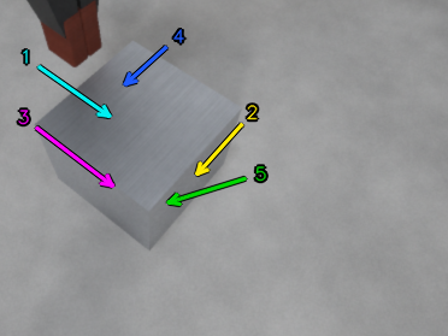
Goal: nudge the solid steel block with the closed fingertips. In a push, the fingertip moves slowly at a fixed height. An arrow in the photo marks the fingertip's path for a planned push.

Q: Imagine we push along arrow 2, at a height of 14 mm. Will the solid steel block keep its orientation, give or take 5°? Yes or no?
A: No
